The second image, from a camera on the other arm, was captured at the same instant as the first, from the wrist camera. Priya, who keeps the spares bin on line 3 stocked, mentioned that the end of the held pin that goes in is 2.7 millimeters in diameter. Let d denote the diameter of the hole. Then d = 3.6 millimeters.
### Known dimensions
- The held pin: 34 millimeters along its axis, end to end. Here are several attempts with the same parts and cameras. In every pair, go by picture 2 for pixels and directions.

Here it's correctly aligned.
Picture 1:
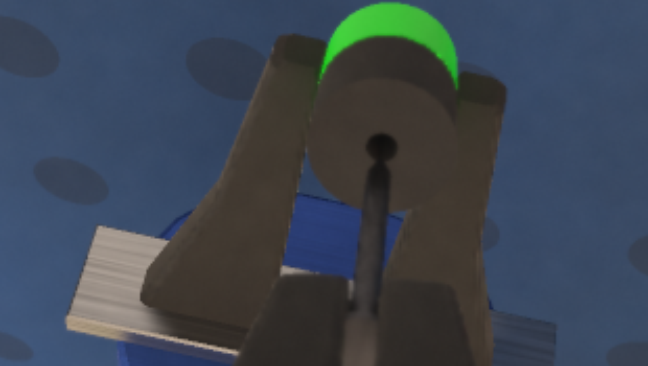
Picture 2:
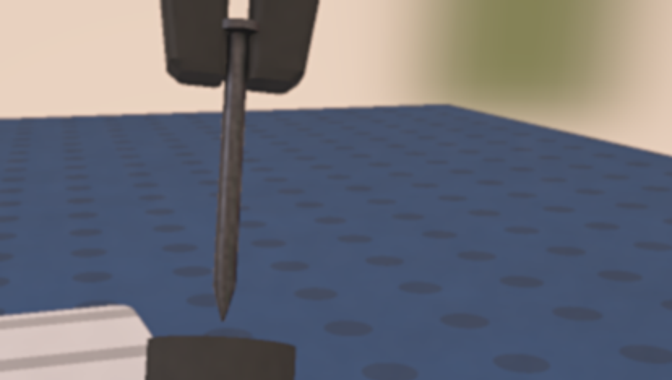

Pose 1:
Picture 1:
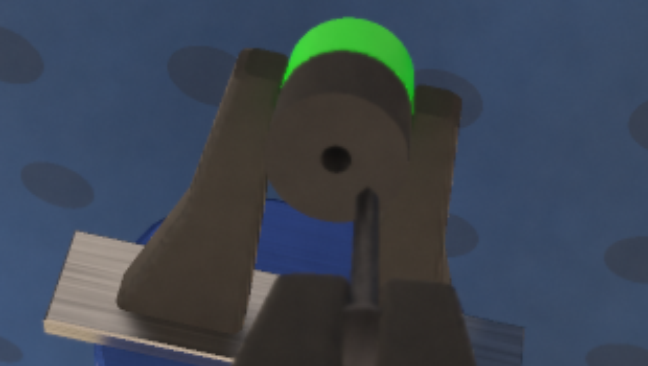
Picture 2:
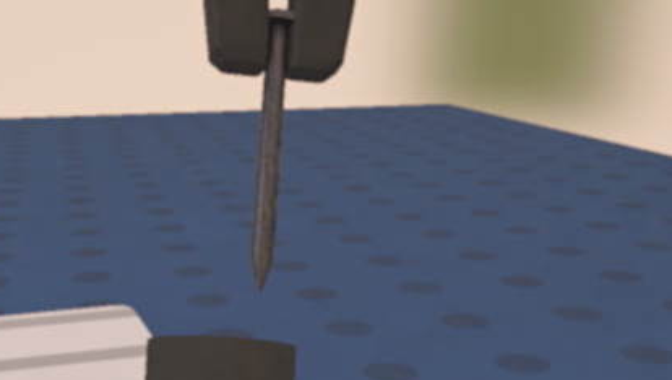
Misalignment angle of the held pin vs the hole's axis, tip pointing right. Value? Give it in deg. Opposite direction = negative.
-1
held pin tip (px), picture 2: (259, 292)
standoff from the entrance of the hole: 6.2 mm

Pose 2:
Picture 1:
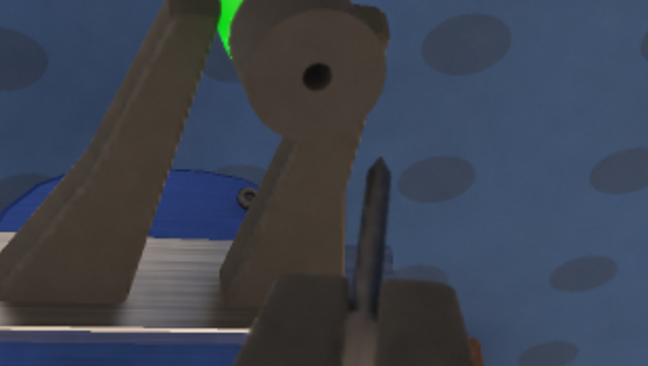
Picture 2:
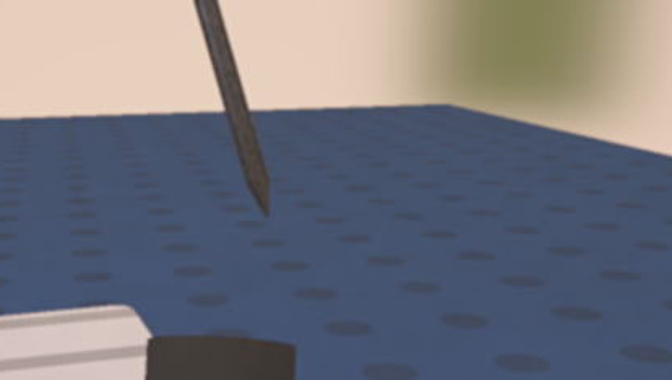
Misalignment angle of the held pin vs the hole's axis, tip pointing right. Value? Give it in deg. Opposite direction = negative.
19
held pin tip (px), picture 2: (267, 217)
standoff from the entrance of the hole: 13.9 mm

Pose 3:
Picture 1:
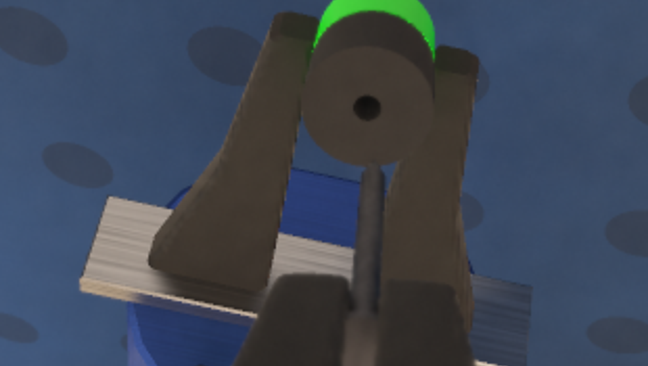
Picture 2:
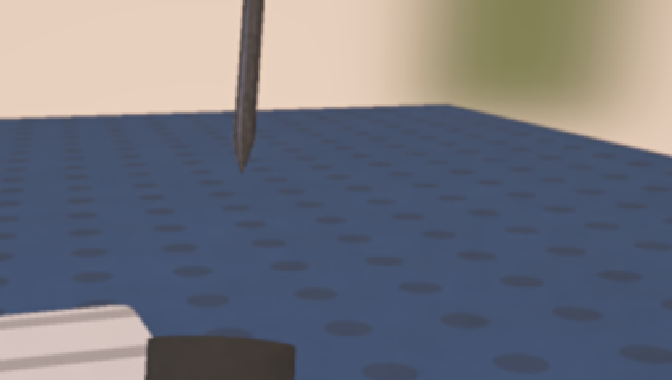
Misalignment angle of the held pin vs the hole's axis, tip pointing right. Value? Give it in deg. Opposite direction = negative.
-1
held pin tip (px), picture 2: (241, 172)
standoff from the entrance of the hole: 20.8 mm

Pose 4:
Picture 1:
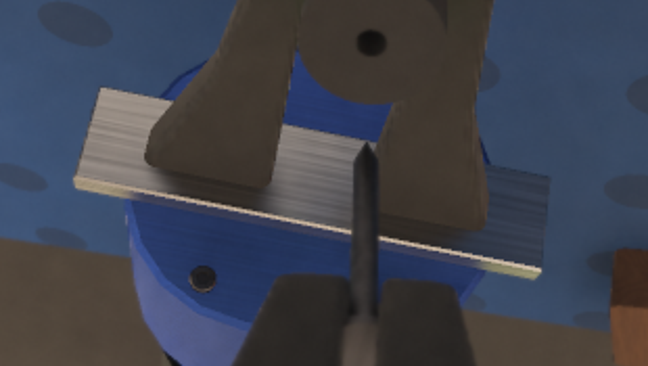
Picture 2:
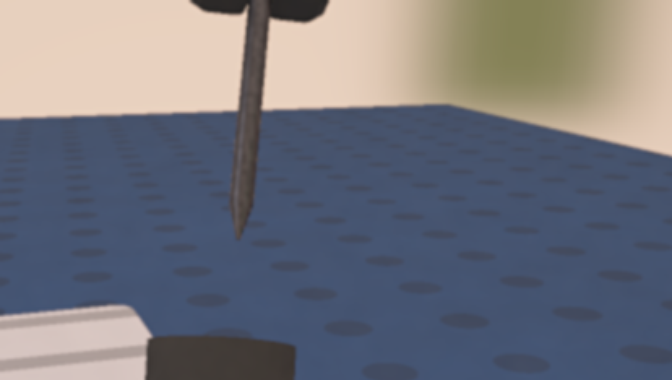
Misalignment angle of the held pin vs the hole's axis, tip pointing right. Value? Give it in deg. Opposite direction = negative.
-2
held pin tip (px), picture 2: (238, 240)
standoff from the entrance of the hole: 10.7 mm
